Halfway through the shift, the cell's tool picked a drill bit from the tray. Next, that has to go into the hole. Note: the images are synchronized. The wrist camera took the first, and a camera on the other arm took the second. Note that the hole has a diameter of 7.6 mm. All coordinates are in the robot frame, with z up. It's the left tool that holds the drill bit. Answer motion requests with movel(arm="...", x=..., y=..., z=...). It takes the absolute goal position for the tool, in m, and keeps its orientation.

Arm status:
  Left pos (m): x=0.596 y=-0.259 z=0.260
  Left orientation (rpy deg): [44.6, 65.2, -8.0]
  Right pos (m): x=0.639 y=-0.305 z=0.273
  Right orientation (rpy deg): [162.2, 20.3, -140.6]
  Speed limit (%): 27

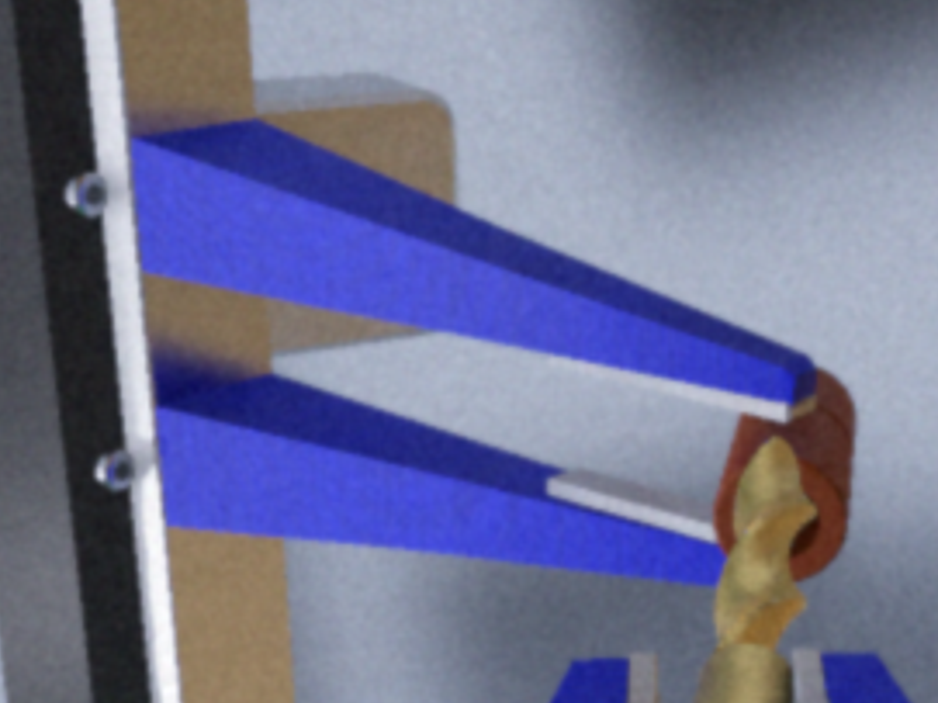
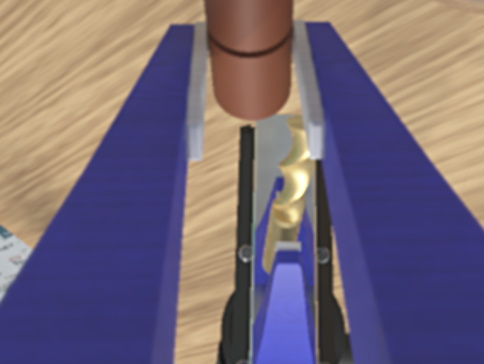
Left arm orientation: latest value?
[44.6, 65.2, -8.0]
